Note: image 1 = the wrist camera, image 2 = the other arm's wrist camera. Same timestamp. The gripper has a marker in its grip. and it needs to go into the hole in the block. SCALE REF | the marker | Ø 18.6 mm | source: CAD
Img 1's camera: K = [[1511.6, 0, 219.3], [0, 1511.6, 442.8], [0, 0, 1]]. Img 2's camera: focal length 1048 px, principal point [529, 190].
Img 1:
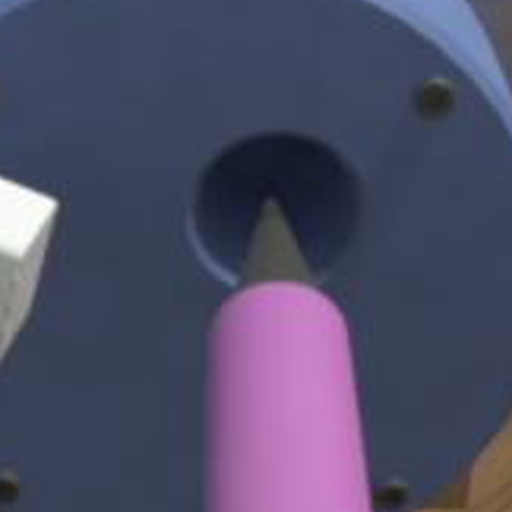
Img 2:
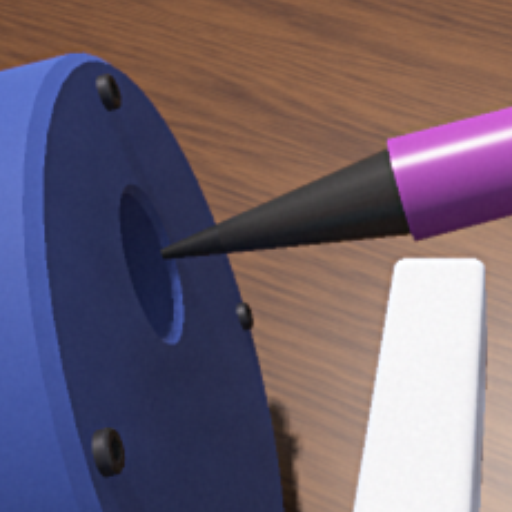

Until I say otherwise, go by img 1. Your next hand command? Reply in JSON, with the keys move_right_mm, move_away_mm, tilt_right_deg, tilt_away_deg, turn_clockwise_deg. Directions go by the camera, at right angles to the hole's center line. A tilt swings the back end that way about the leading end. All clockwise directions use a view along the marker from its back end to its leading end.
{"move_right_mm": 1.0, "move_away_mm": 3.6, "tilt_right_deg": 0, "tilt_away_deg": 0, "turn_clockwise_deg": 0}
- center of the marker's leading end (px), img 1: [269, 204]
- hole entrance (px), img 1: [277, 215]
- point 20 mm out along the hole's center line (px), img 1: [281, 275]
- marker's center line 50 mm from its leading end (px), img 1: [279, 374]
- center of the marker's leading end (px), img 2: [162, 254]
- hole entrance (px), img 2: [153, 263]
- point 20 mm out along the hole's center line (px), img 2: [265, 234]
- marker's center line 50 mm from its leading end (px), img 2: [443, 179]
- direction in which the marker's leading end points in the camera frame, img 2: [-0.96, 0.26, -0.07]
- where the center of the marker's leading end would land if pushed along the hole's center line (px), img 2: [145, 258]
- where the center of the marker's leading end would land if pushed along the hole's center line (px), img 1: [269, 195]
